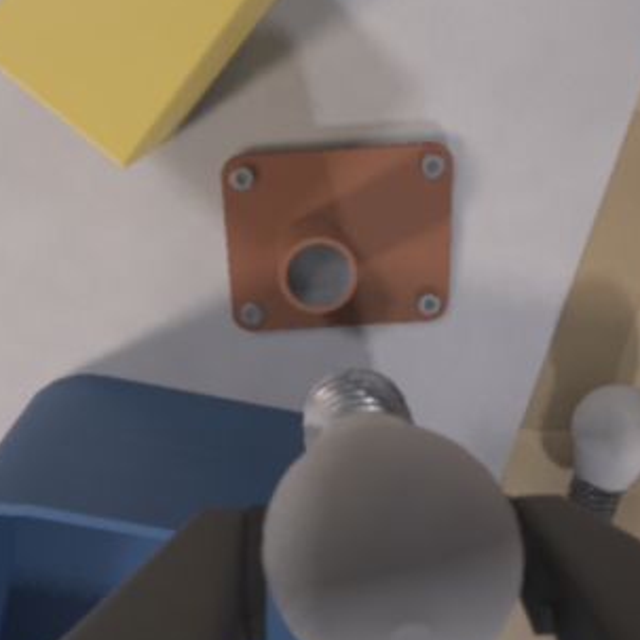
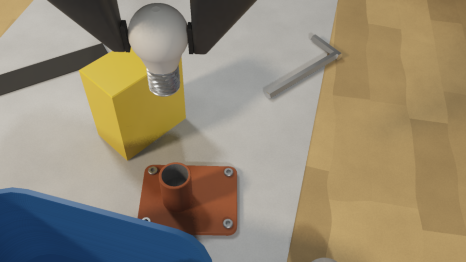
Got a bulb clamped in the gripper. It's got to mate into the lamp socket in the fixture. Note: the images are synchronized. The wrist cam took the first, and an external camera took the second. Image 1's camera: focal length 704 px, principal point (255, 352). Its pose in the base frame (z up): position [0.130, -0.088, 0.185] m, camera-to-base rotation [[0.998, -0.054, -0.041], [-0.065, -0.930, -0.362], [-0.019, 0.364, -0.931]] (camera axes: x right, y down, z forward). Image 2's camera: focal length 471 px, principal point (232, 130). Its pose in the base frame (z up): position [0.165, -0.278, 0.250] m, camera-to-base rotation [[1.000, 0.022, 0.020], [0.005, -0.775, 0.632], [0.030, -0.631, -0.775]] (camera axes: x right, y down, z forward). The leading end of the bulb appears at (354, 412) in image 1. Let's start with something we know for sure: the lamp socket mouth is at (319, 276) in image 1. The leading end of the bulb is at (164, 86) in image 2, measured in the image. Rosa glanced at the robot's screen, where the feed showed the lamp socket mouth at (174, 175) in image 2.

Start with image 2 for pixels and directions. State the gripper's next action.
It's lined up and straight, so guide it straight in.
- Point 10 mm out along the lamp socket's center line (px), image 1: (322, 288)
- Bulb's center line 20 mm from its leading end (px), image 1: (375, 494)
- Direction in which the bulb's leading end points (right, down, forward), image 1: [0.02, -0.36, 0.93]
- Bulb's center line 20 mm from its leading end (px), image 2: (160, 51)
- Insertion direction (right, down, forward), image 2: [-0.03, 0.63, 0.77]
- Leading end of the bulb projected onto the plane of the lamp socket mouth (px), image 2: (175, 174)
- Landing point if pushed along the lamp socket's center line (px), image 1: (319, 275)
